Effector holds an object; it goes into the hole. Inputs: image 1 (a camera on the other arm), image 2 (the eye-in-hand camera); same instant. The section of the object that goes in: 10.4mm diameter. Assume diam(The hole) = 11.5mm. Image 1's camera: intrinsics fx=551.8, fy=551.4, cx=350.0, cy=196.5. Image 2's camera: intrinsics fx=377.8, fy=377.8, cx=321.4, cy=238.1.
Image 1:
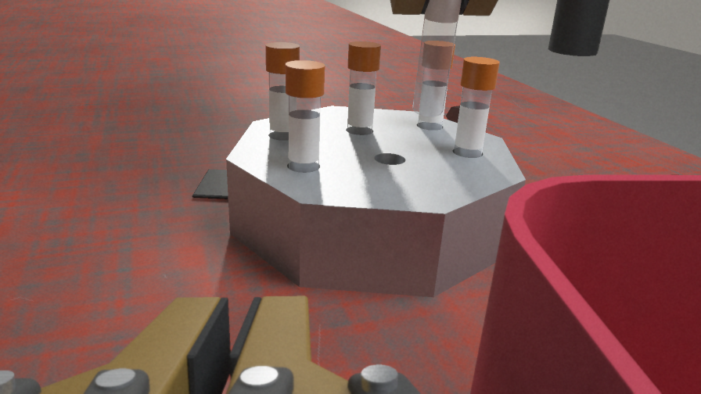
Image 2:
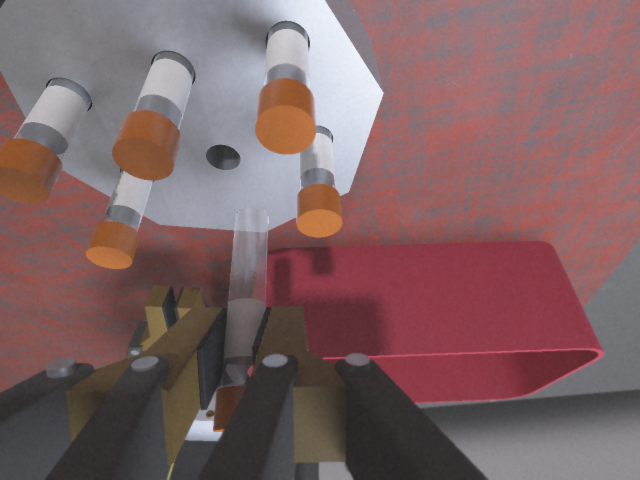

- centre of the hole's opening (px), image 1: [389, 158]
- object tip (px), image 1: [427, 111]
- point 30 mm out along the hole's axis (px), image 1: [397, 76]
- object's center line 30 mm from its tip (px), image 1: [440, 21]
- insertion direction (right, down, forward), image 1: [-0.05, 0.90, 0.43]
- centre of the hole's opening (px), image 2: [223, 157]
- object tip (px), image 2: [252, 214]
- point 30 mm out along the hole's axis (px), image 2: [212, 228]
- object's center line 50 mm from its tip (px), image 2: [242, 376]
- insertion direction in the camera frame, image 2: [-0.04, -0.82, 0.58]
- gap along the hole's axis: 20 mm
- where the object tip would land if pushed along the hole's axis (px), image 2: [256, 170]
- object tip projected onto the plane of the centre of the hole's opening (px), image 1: [421, 165]
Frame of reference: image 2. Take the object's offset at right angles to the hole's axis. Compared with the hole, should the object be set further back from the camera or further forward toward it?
Further forward
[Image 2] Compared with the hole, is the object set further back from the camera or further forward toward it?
Further back
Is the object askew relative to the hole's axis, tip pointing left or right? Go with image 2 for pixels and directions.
left
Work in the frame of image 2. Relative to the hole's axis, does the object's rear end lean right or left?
right
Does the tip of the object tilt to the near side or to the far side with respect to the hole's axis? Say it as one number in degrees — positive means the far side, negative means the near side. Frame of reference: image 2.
-5
